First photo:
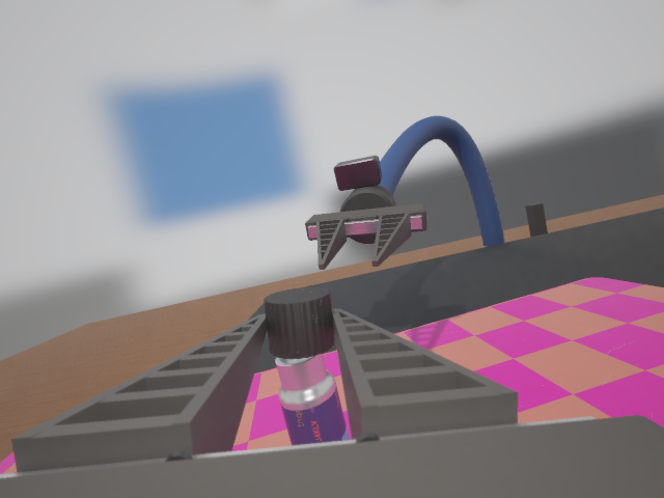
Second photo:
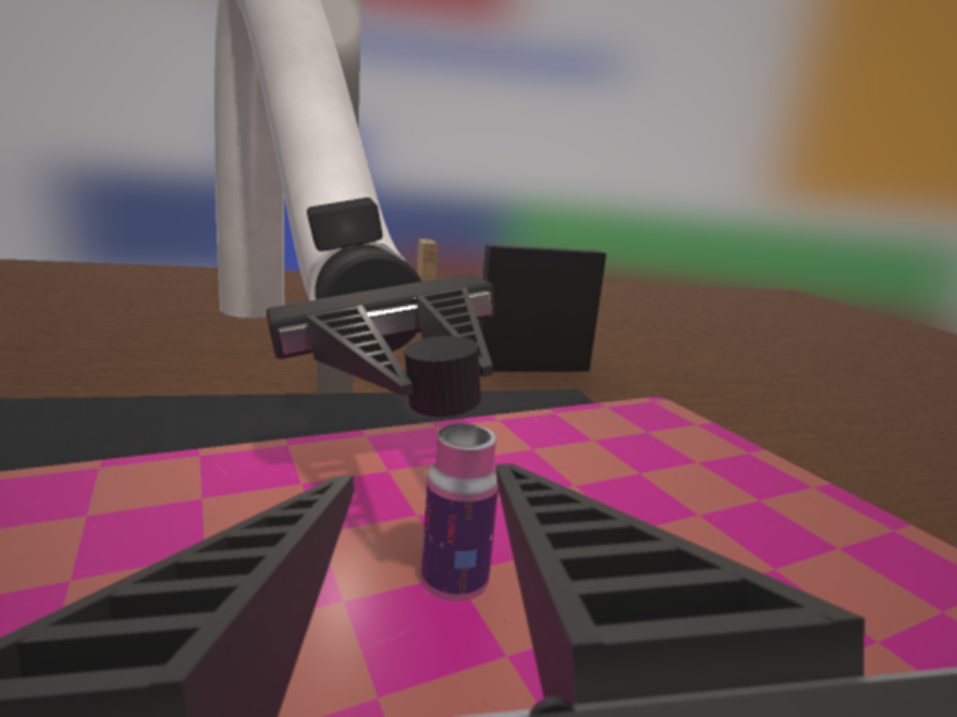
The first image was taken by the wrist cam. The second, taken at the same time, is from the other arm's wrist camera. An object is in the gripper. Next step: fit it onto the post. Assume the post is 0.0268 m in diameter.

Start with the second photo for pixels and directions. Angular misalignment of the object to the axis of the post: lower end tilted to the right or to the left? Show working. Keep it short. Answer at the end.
Lower end at (445, 400)
20 mm back along its center line: (442, 361)
If it were straight, that would be at (448, 360)
The difference has a component of 5.6 px to the left
At about 2.2 px/mm, that's 5.6 / 2.2 = 2.5 mm
Its tail end leans asin(2.5 / 20) = 7° that way, so its lower end points to the right
Answer: Right
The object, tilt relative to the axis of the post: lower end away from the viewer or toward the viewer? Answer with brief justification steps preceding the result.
If it were straight, the object would be seen about 68° from end-on
It's seen about 65° from end-on
Its tail end leans 68 - 65 = 3° toward the viewer, so its lower end points away from the viewer
Answer: Away
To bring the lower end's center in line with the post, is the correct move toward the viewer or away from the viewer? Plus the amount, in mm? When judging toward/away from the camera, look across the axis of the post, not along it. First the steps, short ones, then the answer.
The second photo: lower end at (445, 400), post at (467, 435)
The first photo: lower end at (302, 344), post at (298, 353)
Let g be the gap along the axis, d the offset away from the second photo's camera, and s the offset to the right in the second photo
s ≈ -11.1 mm
In the second photo it looks 14.9 mm out along the axis: 0.91 g + 0.42 d + 0.01 s = 14.9
In the first photo it looks 3.3 mm out along the axis: 0.93 g - 0.33 d + 0.19 s = 3.3
Solving: g = 10.5 mm, d = 13.1 mm
Answer: Toward, 13.1 mm
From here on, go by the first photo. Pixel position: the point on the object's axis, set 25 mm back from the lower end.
(297, 297)
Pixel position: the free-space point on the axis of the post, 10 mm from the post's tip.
(293, 336)
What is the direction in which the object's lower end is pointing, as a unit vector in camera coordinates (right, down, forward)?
[0.09, 0.99, 0.09]
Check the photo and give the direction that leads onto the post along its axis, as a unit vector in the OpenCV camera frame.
[0.23, 0.97, 0.10]
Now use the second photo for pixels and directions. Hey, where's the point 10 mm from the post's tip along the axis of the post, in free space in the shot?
(468, 414)
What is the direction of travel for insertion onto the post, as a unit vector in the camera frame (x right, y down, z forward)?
[-0.09, 0.95, 0.29]
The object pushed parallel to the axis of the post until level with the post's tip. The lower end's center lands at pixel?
(443, 421)
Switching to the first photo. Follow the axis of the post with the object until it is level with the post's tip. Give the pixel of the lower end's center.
(307, 363)
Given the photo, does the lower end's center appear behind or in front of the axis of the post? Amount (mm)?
In front, 16.9 mm
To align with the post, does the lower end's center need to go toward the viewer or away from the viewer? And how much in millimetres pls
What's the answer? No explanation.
Away, 16.9 mm
